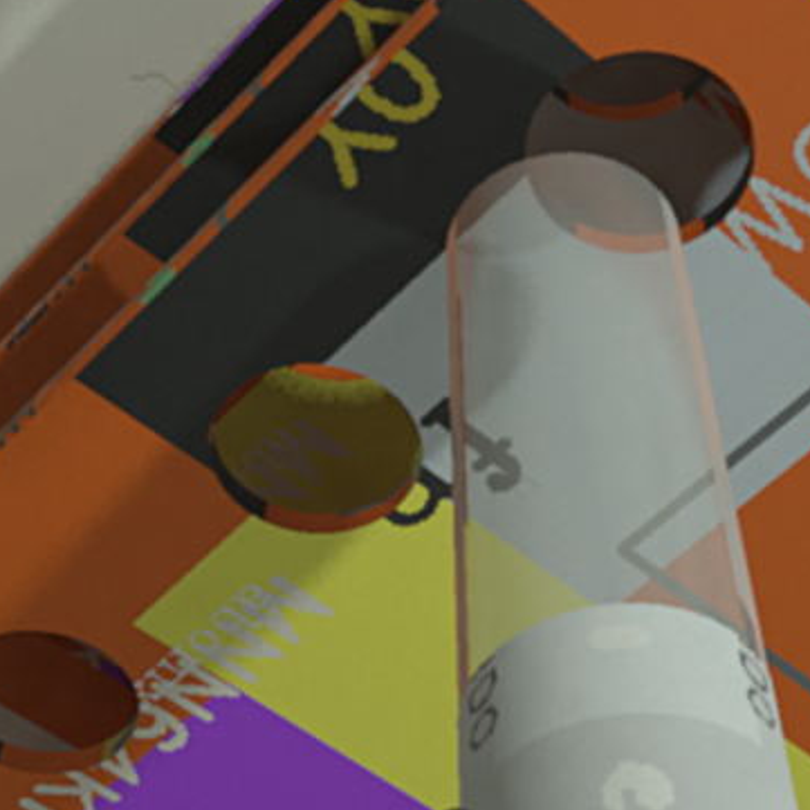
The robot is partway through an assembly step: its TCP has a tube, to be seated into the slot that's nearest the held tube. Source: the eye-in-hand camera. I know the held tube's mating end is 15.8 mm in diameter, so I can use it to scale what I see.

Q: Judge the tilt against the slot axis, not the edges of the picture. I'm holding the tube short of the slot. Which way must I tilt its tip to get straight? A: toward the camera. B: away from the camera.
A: B
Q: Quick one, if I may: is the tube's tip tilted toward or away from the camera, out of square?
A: Toward
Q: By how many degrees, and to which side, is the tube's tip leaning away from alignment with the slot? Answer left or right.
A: 2.1 degrees, left
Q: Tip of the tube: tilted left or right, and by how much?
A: Left by 2.1°
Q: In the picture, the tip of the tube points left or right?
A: left
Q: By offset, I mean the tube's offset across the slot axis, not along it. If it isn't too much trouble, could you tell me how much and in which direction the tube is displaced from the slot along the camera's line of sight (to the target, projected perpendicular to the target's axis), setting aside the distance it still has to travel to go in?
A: 2.5 mm away from the camera
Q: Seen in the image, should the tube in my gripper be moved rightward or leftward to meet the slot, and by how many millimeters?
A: Rightward, 5.9 mm
